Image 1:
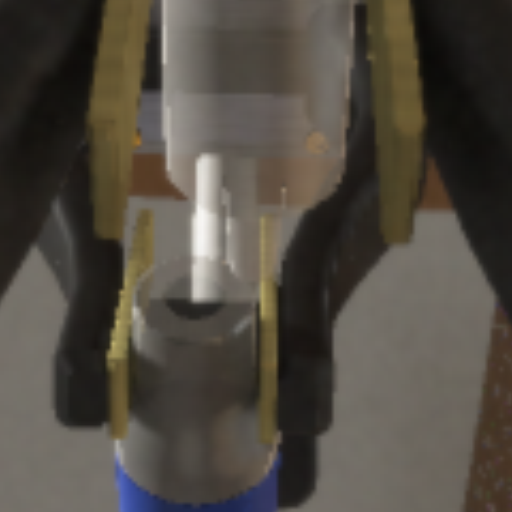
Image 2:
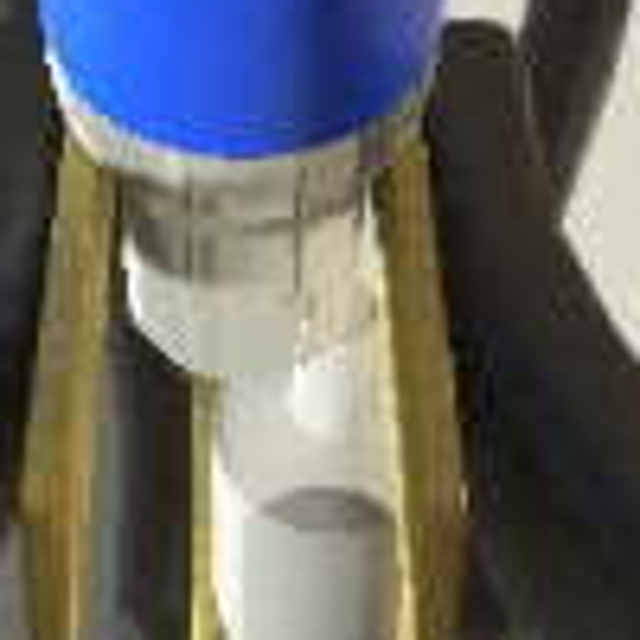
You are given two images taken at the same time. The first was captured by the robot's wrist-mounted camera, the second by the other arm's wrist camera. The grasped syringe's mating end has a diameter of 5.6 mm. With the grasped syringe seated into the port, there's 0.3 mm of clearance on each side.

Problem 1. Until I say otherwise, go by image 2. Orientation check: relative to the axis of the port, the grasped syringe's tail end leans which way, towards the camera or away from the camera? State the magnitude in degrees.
Away, 1 degree
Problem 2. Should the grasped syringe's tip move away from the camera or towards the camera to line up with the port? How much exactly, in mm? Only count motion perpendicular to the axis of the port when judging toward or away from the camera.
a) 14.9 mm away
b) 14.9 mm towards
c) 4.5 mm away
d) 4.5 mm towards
d
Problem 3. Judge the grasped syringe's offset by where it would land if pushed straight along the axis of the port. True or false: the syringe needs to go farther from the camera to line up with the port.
False
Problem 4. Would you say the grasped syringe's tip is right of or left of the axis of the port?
Right
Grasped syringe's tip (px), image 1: (252, 264)
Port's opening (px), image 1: (194, 297)
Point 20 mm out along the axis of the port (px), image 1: (192, 156)
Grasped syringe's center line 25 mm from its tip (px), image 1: (257, 67)
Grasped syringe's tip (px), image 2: (342, 311)
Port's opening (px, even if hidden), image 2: (243, 284)
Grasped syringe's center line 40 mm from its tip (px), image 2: (322, 582)
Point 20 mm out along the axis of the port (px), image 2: (243, 454)
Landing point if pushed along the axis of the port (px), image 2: (348, 220)
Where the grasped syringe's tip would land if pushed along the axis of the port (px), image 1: (251, 329)
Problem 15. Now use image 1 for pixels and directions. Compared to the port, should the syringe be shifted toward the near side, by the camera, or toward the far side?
Toward the far side, 4.4 mm.
